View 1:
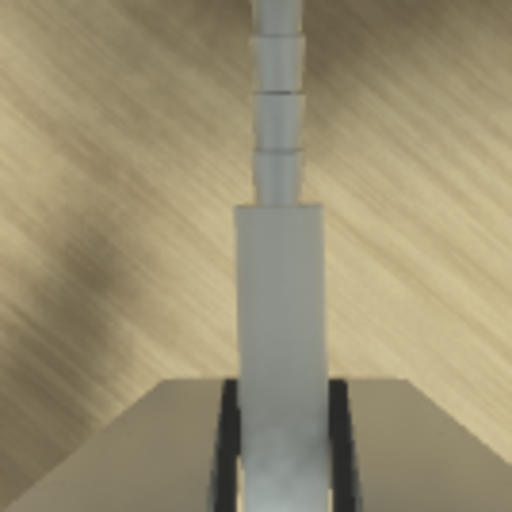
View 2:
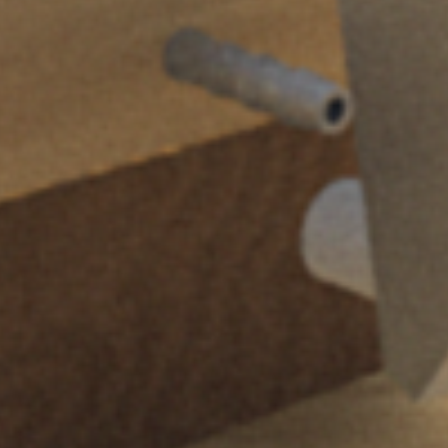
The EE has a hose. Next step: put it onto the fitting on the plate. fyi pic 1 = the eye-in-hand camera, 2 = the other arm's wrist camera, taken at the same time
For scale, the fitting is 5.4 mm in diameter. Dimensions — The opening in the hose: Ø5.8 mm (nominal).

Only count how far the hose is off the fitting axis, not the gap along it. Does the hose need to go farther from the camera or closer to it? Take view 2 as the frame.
Closer to the camera, by 5.3 mm.

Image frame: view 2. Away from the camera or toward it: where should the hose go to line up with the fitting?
Toward it

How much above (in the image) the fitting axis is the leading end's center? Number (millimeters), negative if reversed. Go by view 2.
-9.8

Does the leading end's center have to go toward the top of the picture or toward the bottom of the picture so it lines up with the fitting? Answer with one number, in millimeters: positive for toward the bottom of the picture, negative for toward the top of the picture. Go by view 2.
-9.8

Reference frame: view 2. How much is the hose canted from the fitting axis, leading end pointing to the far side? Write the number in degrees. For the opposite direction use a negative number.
-0.6
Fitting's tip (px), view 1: [277, 205]
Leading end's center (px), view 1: [278, 203]
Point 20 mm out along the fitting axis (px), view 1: [277, 411]
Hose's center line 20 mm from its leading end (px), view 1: [284, 393]
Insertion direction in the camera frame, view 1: [0.00, -0.99, -0.14]
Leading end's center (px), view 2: [336, 228]
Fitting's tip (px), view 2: [335, 110]
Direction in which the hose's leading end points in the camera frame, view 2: [-0.65, -0.18, 0.74]
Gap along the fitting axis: 0.6 mm
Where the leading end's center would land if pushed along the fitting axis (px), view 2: [332, 226]
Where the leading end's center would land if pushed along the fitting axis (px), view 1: [278, 197]
